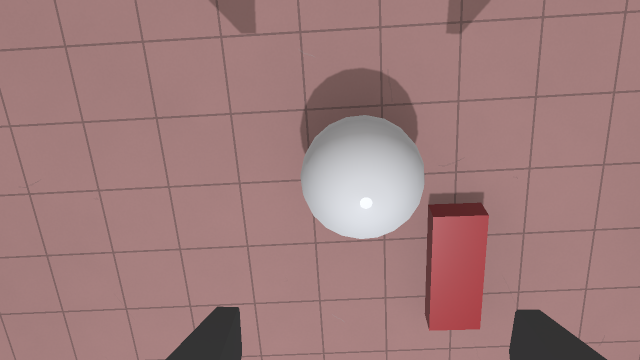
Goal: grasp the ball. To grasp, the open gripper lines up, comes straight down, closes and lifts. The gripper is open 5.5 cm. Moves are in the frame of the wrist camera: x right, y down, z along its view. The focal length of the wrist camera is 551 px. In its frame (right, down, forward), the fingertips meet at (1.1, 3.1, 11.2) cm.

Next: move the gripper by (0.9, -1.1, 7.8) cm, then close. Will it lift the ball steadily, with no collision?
No.
